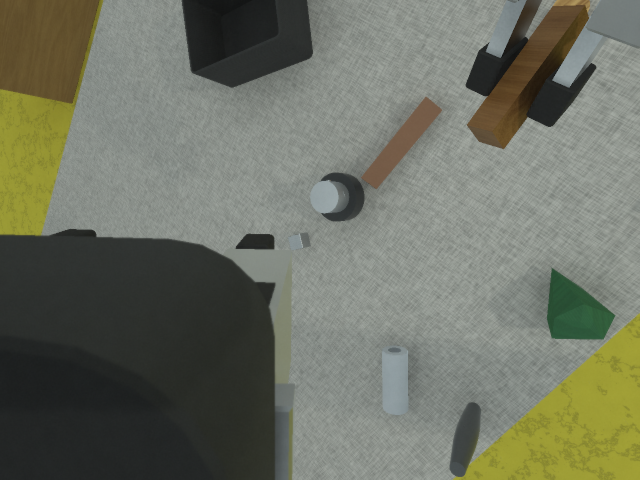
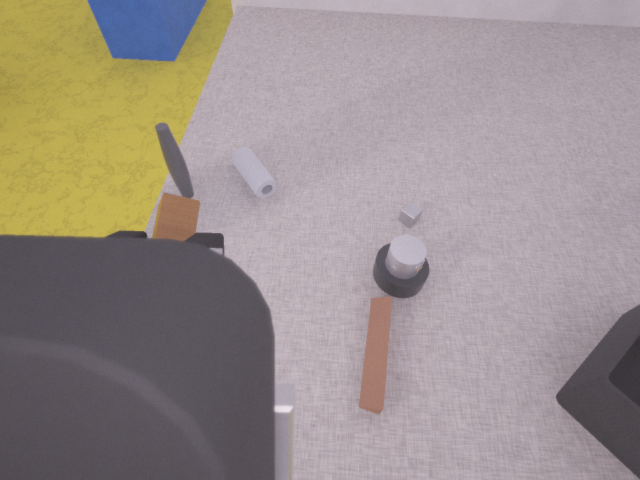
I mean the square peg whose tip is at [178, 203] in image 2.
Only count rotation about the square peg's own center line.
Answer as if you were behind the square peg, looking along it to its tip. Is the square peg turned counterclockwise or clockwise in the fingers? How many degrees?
clockwise, 29.1°
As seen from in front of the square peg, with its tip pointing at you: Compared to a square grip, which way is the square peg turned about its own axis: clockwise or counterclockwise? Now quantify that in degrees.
counterclockwise, 29.1°
